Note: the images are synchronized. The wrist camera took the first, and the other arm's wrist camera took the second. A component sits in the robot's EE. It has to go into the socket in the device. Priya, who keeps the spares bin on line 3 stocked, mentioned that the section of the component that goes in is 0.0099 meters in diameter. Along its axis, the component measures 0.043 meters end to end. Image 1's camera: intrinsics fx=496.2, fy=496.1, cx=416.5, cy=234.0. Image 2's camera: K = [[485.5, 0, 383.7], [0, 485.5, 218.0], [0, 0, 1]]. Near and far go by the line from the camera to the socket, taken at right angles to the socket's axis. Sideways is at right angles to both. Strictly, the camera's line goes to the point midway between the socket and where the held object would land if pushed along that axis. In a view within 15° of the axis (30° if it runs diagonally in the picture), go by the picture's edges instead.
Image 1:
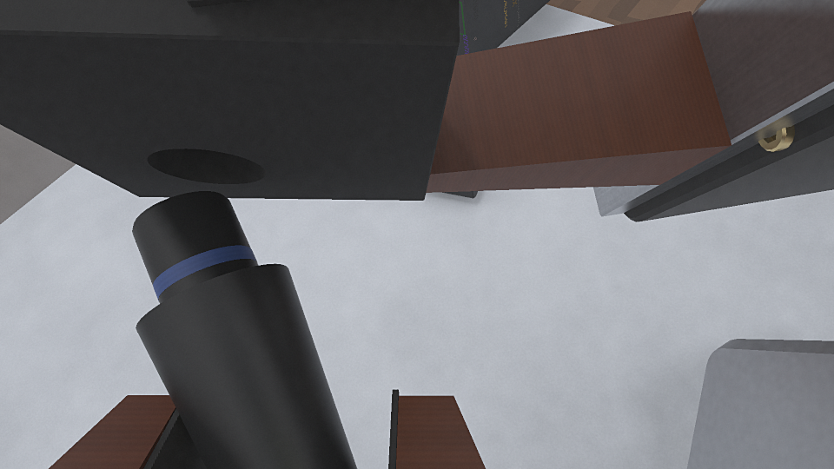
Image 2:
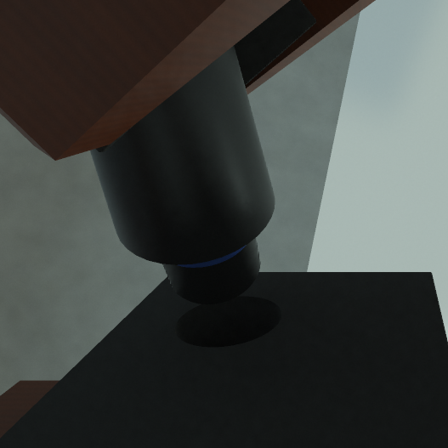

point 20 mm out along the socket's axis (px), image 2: [210, 137]

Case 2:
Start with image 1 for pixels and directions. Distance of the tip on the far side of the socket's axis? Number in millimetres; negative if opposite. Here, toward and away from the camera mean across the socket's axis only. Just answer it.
3.1

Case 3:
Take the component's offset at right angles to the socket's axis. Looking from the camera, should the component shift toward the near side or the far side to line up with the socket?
Near side
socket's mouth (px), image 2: [229, 319]

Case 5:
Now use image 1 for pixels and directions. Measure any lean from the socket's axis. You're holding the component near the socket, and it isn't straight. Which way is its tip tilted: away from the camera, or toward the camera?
away
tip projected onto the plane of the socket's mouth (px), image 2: [220, 305]

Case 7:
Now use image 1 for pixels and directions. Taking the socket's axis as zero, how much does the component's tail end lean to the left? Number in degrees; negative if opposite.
-24
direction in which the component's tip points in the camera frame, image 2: [-0.05, 0.71, 0.70]
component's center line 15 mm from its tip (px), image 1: [236, 345]
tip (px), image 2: [216, 270]
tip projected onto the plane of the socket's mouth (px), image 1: [186, 174]
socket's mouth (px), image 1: [209, 168]
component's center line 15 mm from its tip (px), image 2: [186, 166]

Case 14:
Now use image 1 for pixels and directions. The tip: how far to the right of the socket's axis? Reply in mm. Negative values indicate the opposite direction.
-2.1
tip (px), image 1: [182, 214]
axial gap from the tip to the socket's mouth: 4.5 mm

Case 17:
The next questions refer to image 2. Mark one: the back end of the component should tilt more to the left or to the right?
right

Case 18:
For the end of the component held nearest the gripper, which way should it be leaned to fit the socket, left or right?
right

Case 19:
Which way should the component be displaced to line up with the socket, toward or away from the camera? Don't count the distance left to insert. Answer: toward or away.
toward

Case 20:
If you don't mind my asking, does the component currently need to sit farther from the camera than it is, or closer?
closer
